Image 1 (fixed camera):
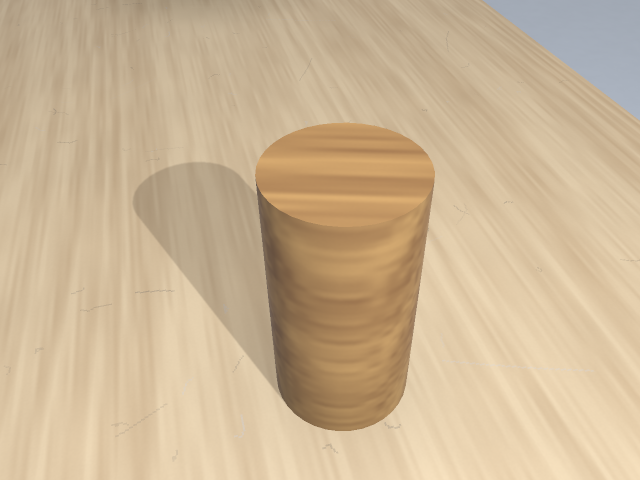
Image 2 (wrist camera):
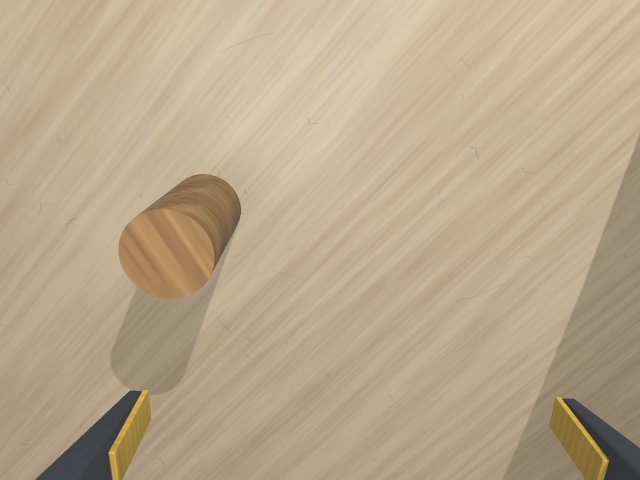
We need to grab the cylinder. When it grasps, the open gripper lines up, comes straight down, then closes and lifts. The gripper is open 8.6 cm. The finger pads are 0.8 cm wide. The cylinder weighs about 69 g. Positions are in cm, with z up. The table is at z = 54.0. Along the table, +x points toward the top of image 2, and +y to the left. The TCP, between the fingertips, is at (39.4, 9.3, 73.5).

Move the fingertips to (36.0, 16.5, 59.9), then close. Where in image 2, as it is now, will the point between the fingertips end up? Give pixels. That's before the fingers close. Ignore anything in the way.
(188, 287)

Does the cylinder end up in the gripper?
No.

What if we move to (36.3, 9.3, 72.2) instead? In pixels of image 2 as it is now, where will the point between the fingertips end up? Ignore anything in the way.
(346, 472)

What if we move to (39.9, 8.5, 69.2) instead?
(367, 298)
